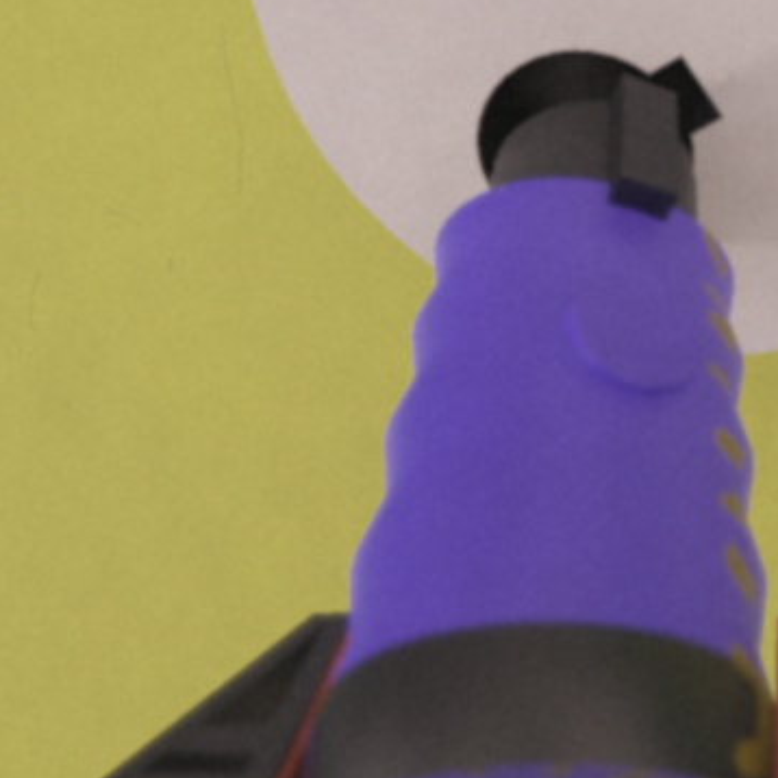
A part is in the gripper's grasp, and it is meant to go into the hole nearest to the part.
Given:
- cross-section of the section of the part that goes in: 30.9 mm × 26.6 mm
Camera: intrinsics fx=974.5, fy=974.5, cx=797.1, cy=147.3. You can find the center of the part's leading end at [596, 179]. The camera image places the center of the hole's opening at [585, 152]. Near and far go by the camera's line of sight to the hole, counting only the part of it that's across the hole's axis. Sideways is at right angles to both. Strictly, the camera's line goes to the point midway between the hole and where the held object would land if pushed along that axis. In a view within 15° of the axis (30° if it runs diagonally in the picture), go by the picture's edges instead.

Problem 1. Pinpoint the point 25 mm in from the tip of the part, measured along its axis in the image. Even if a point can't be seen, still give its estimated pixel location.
[588, 311]
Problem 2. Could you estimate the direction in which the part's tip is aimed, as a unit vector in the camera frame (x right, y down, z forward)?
[-0.13, -0.58, 0.80]
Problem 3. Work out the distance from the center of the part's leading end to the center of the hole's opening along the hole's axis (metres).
0.0055 m
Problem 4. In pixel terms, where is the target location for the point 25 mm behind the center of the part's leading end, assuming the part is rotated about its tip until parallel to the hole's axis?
[557, 279]
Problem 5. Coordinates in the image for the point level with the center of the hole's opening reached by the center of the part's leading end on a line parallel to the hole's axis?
[603, 161]
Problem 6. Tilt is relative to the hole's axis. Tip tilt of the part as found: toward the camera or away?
As found, the tip is tilted 8° toward the camera.
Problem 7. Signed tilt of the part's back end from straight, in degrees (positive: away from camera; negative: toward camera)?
+8°
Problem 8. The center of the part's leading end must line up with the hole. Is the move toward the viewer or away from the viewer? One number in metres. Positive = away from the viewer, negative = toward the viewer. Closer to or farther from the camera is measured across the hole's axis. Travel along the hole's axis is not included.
-0.0003
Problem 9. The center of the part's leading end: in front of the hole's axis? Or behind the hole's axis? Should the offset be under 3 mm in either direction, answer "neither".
neither
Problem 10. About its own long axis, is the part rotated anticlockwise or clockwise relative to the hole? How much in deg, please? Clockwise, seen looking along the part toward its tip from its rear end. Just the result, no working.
anticlockwise, 31 deg
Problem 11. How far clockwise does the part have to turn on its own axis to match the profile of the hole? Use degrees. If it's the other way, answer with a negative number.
31
